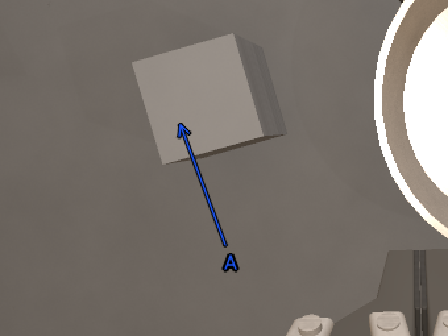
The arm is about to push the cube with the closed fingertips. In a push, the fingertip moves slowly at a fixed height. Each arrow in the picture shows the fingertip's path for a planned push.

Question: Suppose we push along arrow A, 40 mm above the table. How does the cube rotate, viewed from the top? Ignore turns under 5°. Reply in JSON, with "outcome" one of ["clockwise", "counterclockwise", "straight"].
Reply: {"outcome": "clockwise"}

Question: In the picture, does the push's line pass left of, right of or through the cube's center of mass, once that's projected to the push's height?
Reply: Left of it

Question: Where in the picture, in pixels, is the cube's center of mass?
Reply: (216, 101)

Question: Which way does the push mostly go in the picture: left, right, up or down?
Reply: up

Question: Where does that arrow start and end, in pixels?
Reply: From (225, 245) to (180, 125)
